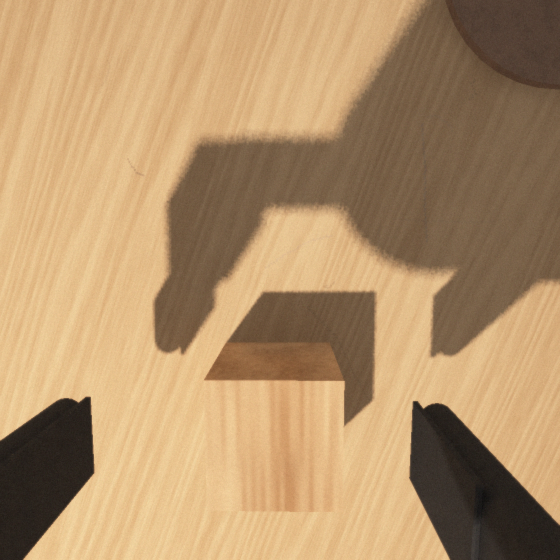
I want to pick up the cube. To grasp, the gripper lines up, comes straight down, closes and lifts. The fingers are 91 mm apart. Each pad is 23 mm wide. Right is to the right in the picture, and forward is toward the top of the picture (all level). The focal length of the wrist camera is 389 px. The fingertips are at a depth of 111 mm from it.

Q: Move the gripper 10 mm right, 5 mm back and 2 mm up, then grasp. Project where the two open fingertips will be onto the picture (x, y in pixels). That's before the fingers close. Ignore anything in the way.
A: (126, 457) and (449, 462)

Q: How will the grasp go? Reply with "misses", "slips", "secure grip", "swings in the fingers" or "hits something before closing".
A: misses

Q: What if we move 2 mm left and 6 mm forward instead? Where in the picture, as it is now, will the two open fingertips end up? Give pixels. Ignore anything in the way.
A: (83, 413) and (402, 418)

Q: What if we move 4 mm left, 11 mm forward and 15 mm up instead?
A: (45, 420) and (414, 426)

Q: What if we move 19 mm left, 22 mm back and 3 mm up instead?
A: (26, 511) and (343, 517)

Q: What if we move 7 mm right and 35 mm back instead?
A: (124, 547) and (431, 554)
